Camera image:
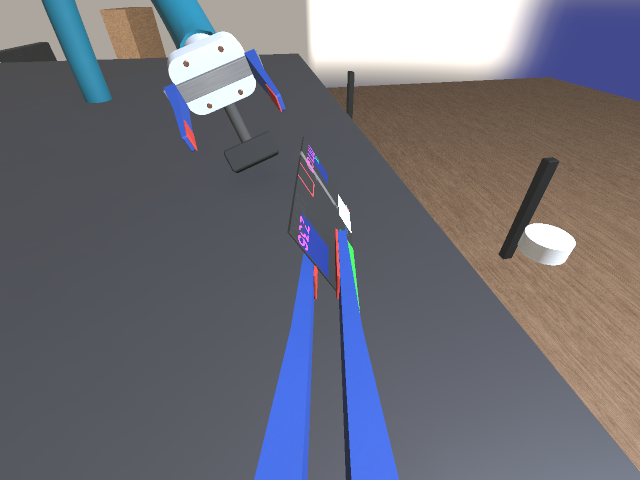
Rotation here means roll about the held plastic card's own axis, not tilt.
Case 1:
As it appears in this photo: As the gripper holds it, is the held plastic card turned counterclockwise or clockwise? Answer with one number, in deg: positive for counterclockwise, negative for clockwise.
30
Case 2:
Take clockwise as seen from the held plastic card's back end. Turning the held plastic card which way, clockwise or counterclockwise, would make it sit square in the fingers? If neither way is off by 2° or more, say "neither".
Clockwise
